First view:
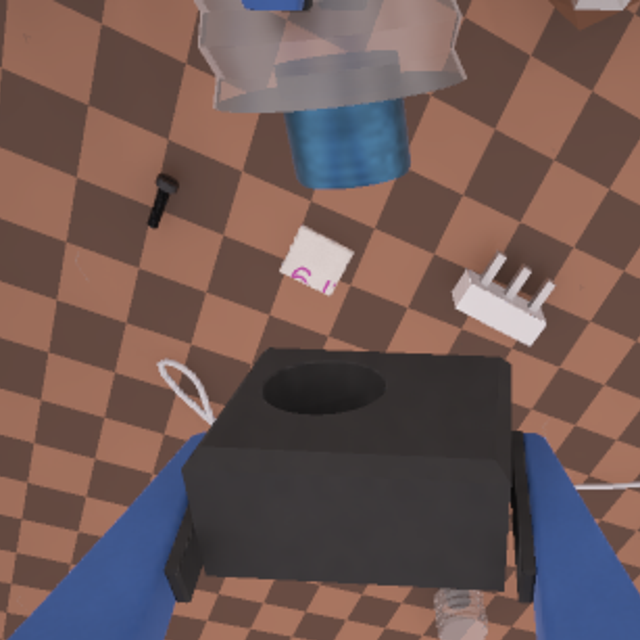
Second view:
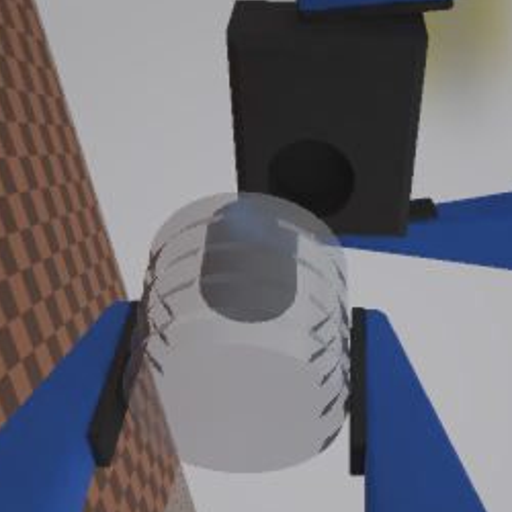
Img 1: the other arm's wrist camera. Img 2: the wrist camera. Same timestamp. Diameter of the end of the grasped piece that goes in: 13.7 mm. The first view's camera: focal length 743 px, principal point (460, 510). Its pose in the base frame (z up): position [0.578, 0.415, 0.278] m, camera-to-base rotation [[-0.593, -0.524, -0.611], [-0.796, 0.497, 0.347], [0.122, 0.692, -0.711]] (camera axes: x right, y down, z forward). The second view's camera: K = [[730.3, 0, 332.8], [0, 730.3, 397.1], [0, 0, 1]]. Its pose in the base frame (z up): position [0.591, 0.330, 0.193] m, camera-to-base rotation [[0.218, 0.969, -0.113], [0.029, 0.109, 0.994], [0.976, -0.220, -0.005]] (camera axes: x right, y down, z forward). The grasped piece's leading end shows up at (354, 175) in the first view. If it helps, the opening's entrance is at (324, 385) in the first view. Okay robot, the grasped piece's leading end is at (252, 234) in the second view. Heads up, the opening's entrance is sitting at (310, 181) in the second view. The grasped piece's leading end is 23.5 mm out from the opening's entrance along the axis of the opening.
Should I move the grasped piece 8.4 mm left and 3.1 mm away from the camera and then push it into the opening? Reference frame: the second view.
Not yet. That move goes the wrong way. Swing the grasped piece's back end 2° left and 6° toward the camera, pivoting on its tip. Move the grasped piece 8.4 mm right and 3.1 mm away from the camera. Then guide it straight in.
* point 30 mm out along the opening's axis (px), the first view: (299, 123)
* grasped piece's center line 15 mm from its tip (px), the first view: (330, 25)
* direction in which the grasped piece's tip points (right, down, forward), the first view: [0.09, 0.81, 0.58]
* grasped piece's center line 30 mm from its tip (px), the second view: (239, 388)
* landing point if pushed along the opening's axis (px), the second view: (264, 159)
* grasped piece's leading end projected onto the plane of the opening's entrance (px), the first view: (365, 361)
